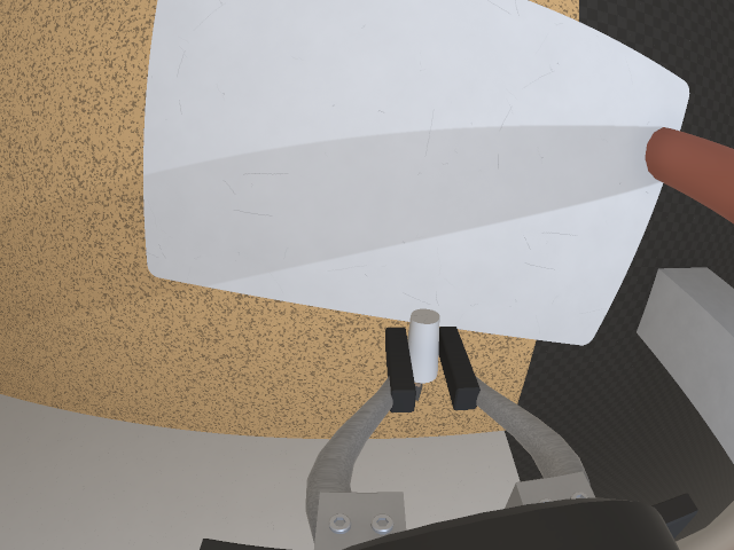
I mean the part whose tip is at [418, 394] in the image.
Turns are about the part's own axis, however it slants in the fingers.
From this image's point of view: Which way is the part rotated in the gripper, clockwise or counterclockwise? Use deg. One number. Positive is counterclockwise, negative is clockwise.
-17
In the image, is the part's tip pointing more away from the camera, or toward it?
Away
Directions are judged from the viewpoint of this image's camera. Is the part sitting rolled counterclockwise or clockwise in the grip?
Clockwise
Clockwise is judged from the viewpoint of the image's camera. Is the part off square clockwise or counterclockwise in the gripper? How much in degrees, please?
Clockwise, 17°
